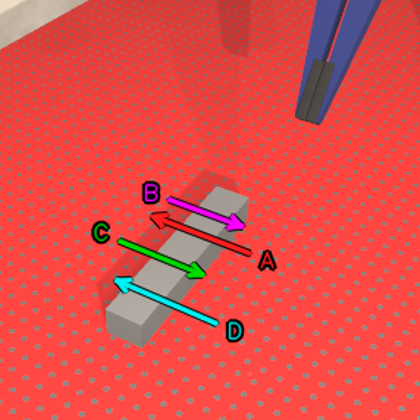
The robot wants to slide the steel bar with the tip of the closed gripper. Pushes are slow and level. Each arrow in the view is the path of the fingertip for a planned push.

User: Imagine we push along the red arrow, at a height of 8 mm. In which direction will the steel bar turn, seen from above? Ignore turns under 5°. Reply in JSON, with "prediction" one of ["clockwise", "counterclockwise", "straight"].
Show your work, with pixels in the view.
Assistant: The push goes from [249, 253] to [153, 216].
In the view, it goes mostly left.
The center of mass is at [182, 260].
The push's line passes above the center of mass.
Pushing left, above the center of mass, turns it counterclockwise.
Answer: {"prediction": "counterclockwise"}
